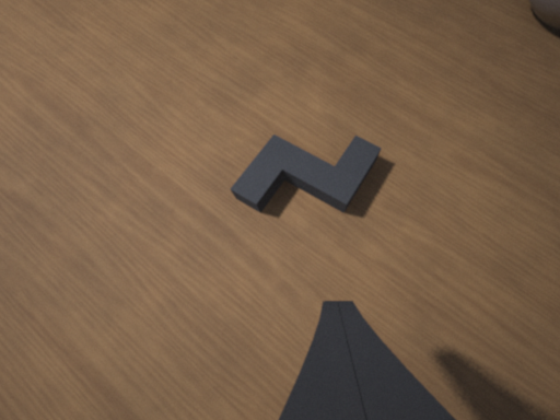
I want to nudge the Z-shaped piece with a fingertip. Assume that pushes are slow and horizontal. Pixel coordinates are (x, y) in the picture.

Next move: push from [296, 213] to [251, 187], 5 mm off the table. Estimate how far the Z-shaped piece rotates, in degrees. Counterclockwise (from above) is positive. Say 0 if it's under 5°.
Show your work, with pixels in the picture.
In the picture, it goes mostly left.
The center of mass is at [308, 173].
The push's line passes below the center of mass.
Pushing left, below the center of mass, turns it clockwise.
Answer: -17
